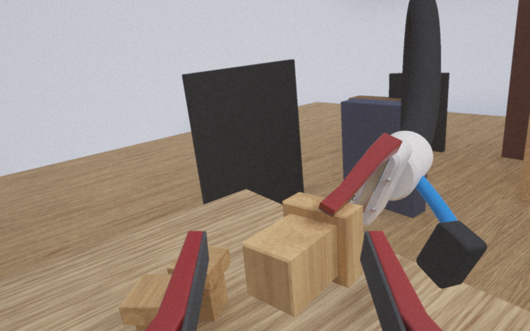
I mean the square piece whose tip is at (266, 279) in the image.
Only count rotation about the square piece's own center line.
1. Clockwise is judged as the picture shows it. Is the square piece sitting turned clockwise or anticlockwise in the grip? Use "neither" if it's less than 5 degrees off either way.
Anticlockwise
